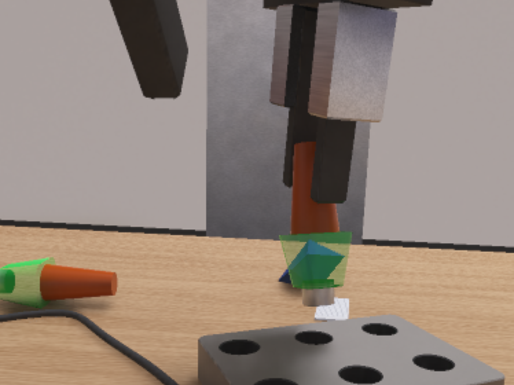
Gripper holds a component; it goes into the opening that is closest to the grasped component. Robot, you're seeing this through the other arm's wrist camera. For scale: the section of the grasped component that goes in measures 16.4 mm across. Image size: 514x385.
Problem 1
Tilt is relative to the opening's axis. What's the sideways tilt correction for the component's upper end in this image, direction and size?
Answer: Right, 6°
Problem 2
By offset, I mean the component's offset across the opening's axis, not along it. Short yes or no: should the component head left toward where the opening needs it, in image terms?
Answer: Yes
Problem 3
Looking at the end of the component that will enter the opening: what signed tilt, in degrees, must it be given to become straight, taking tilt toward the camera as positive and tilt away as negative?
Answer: -11°
